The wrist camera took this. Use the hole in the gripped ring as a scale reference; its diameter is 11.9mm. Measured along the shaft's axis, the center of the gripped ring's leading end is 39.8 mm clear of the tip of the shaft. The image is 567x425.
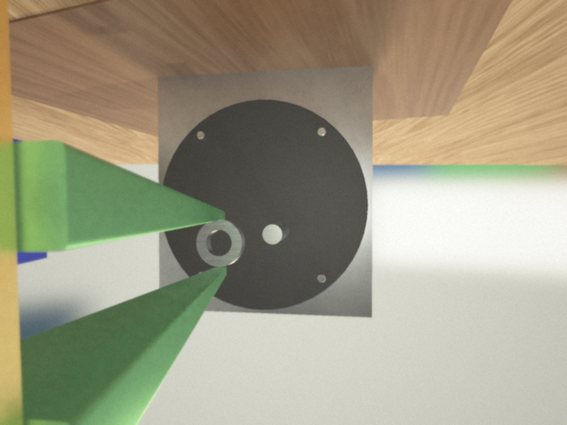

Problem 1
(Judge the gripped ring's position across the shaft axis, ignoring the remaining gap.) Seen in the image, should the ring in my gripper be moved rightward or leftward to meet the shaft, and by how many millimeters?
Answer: Rightward, 16.8 mm
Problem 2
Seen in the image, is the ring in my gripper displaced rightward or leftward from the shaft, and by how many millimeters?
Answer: Leftward, 16.8 mm
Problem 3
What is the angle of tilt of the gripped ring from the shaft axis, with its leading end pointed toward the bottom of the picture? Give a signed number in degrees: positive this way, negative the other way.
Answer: 2
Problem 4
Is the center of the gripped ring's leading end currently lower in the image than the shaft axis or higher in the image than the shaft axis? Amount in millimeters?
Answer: 0.7 mm lower
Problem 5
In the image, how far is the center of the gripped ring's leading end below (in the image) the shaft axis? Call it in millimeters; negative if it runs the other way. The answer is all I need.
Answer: 0.7
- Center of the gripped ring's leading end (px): [222, 242]
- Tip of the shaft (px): [272, 234]
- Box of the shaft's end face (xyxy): [262, 224, 282, 244]
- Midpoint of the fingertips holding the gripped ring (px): [221, 242]
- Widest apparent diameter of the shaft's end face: 20 px
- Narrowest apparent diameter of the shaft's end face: 19 px
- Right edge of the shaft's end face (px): [282, 234]
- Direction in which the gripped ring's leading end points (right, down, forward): [0.14, 0.02, 0.99]
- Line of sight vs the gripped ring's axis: 18 degrees
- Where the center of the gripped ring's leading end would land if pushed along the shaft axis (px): [243, 235]
